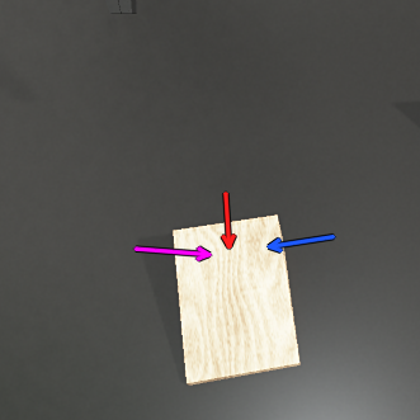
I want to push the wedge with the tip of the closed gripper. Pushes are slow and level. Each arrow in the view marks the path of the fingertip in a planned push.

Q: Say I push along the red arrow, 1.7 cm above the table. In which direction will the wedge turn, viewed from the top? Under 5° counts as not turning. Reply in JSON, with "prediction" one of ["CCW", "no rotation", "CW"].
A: {"prediction": "no rotation"}
